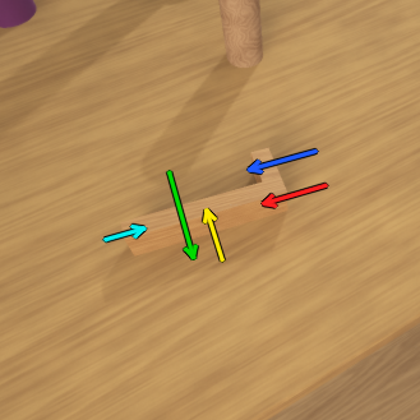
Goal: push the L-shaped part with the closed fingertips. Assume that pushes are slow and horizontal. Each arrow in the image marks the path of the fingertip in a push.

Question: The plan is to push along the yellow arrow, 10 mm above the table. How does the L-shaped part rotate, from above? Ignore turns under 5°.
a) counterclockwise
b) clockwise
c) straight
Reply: b
